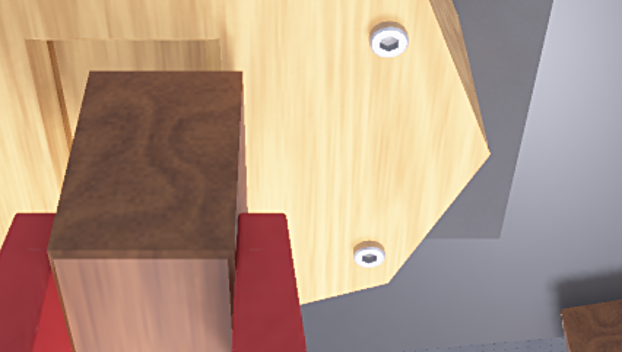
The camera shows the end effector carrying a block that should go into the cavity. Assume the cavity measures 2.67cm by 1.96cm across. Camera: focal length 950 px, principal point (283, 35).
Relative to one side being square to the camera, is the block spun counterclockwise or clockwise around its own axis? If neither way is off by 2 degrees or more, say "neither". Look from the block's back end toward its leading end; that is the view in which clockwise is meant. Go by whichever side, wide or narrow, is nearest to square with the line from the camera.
counterclockwise

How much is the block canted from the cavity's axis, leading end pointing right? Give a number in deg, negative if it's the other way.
0

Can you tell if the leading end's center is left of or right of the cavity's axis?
right

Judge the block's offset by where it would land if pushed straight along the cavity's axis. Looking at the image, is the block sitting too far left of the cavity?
No
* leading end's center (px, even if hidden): (174, 142)
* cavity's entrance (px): (134, 128)
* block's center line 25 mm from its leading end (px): (154, 308)
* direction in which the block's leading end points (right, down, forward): [0.00, -0.63, 0.77]
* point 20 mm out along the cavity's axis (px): (113, 253)
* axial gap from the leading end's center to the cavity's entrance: 2 mm
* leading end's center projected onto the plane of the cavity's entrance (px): (175, 129)
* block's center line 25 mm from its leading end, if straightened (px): (154, 308)
